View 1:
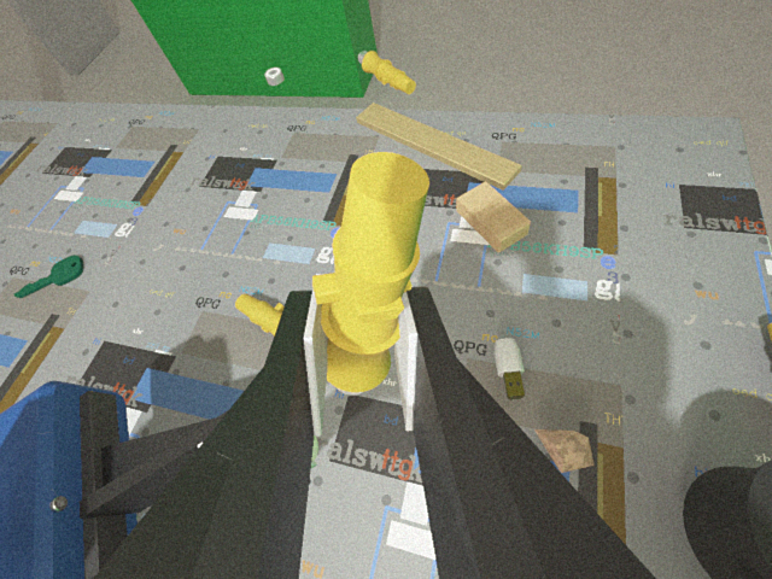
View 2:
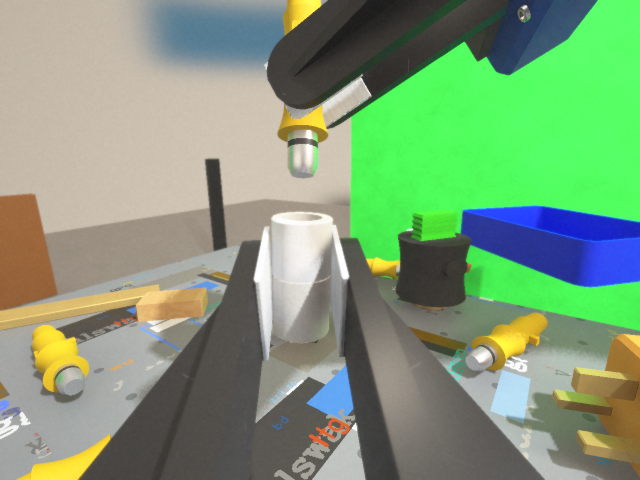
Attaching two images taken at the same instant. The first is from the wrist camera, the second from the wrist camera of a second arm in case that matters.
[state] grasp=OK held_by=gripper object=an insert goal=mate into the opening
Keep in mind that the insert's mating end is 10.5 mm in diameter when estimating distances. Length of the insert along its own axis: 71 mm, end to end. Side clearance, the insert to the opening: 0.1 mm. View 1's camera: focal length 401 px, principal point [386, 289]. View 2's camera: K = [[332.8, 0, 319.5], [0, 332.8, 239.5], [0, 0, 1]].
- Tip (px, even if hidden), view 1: [351, 380]
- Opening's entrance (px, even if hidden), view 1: [260, 436]
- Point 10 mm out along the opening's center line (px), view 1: [245, 431]
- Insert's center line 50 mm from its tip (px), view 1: [372, 270]
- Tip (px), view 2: [302, 175]
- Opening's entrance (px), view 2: [302, 217]
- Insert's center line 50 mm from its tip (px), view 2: [303, 36]
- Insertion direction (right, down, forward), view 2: [-0.03, 0.97, 0.25]
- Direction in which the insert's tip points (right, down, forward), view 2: [0.00, 1.00, -0.07]
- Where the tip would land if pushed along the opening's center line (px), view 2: [302, 200]
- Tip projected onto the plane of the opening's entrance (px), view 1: [357, 388]
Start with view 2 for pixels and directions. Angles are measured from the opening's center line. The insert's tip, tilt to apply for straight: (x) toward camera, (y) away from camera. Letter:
y
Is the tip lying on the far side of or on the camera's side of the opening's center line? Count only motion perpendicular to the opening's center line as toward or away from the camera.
Far side
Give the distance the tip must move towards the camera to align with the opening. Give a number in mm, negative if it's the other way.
+31
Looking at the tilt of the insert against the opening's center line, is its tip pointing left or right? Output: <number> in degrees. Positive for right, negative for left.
0
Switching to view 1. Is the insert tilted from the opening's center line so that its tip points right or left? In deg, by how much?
Left, 16 degrees
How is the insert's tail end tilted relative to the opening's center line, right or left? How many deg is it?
Right, 16 degrees
